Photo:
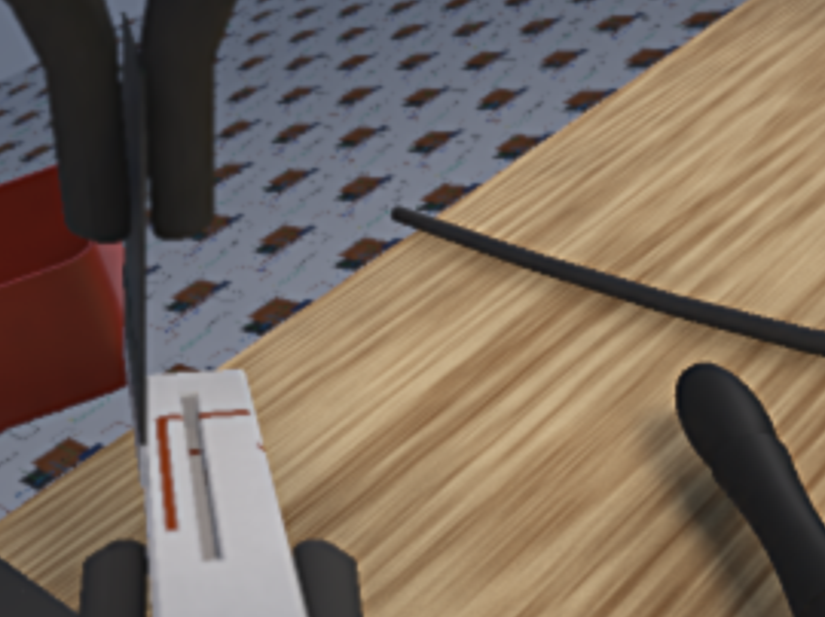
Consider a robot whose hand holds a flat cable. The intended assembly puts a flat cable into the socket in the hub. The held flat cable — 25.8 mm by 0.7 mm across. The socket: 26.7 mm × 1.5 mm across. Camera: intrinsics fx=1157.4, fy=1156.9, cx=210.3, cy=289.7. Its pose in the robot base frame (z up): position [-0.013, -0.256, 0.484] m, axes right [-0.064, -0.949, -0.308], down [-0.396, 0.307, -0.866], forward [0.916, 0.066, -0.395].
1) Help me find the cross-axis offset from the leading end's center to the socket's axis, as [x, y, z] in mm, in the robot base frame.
[-9.9, -5.3, -1.5]

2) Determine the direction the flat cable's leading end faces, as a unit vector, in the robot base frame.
[0.00, 0.33, -0.94]

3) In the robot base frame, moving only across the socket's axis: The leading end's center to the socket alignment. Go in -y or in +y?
-y

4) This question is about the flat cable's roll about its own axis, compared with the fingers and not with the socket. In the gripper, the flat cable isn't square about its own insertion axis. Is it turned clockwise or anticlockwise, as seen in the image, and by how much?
anticlockwise, 4°

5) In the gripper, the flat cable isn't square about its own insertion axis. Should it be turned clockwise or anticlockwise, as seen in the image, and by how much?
clockwise, 4°

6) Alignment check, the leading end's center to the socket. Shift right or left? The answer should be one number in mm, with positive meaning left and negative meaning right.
-5.5

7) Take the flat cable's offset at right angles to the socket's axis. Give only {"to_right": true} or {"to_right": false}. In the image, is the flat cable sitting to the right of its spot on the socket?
{"to_right": false}

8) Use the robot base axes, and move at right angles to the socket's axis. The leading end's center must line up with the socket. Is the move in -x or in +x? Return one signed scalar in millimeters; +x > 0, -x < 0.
-9.9

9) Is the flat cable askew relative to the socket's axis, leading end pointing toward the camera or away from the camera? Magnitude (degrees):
0 deg

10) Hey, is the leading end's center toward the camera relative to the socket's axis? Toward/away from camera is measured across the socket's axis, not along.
No

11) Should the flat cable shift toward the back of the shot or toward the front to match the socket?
Toward the front

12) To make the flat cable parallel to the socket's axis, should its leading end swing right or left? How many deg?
Right, 3 deg

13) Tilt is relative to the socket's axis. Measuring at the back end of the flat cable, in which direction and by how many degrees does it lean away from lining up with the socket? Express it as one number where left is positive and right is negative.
-3°

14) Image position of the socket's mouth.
(198, 466)

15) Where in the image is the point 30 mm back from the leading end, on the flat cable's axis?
(132, 101)

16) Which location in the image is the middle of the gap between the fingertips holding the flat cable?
(141, 220)

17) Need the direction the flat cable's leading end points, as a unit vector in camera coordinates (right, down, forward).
[-0.02, 0.92, 0.39]

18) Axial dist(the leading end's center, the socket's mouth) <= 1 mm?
Yes

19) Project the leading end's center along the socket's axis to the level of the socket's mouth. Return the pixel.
(134, 413)
